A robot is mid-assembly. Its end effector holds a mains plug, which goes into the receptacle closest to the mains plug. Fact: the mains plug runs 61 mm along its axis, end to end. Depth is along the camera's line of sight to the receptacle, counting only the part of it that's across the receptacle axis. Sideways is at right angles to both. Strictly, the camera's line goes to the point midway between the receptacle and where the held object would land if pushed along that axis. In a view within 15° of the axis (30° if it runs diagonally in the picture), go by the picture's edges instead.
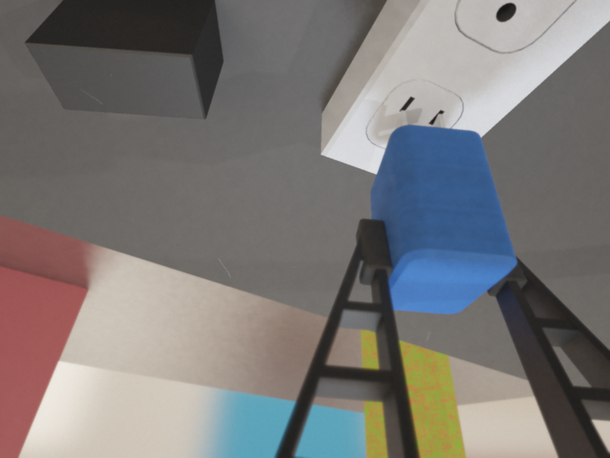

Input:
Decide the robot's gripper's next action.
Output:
Turn the mains plug 19° clockwise, as seen from its tail end. Then guide it straight in.
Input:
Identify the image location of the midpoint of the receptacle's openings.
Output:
(412,122)
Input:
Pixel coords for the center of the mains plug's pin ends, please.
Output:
(414,130)
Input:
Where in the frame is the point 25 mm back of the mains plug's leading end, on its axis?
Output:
(422,184)
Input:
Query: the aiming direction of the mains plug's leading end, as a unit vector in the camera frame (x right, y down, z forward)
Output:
[0.06, -0.84, 0.54]
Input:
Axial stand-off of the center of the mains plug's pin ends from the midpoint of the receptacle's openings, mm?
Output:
4.6 mm
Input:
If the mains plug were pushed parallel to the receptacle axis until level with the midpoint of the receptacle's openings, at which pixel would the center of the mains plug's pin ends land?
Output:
(412,122)
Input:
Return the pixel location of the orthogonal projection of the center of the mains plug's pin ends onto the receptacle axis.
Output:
(414,130)
